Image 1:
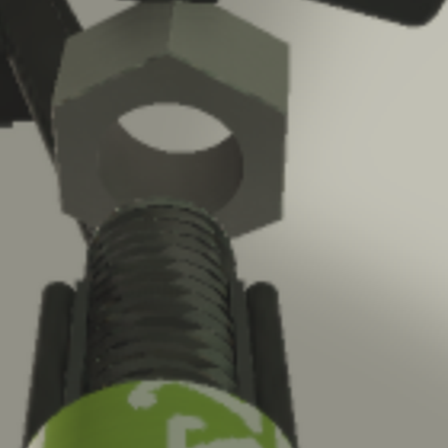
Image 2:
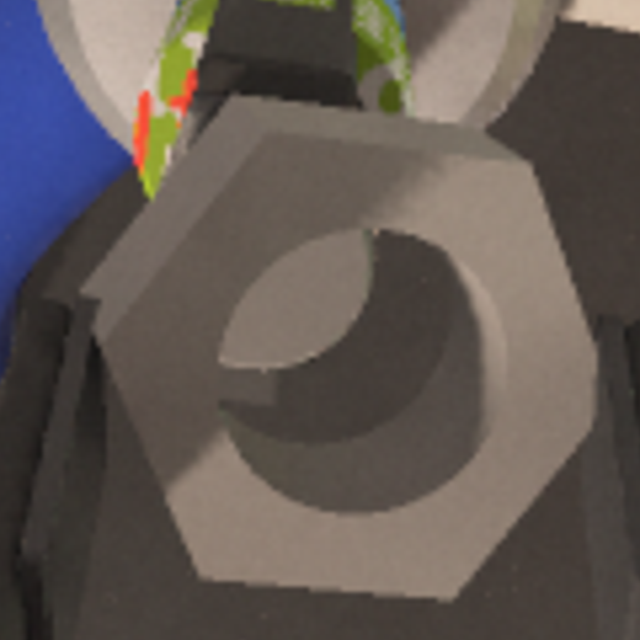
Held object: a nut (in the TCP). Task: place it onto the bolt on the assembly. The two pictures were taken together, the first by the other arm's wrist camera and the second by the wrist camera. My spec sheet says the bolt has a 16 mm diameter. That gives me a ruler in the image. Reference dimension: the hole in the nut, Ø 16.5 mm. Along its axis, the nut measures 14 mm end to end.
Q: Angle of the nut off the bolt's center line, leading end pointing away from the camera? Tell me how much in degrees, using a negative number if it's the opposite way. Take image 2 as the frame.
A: 4

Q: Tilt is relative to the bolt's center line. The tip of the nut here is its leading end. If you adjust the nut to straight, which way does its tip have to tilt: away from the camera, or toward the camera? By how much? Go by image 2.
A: Toward the camera, 4 degrees

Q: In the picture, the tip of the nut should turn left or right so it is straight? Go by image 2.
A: right

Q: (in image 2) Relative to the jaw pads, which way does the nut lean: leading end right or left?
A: left

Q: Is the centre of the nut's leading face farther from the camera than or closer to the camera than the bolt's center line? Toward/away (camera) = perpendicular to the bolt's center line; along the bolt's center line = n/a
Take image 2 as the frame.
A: closer
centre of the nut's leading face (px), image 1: [169, 165]
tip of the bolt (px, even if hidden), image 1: [160, 259]
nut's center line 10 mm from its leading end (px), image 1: [176, 113]
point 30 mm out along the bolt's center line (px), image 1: [160, 134]
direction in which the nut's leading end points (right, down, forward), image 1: [-0.08, 0.71, -0.70]
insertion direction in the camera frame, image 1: [0.00, 0.57, -0.82]
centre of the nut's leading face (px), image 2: [320, 315]
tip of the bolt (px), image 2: [259, 262]
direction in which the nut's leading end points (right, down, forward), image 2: [-0.20, -0.29, 0.94]
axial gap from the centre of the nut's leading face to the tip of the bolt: 13.4 mm
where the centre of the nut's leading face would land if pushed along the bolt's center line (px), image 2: [322, 256]
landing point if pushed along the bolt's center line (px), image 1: [170, 225]

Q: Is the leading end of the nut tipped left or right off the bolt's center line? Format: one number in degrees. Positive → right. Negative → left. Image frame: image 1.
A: -5

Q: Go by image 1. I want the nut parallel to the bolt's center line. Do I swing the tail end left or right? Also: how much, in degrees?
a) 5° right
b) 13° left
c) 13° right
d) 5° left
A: d

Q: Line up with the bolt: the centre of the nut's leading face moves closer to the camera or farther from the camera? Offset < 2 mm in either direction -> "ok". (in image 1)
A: farther

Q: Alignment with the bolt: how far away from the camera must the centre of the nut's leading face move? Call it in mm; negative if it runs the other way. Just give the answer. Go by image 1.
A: 4.1
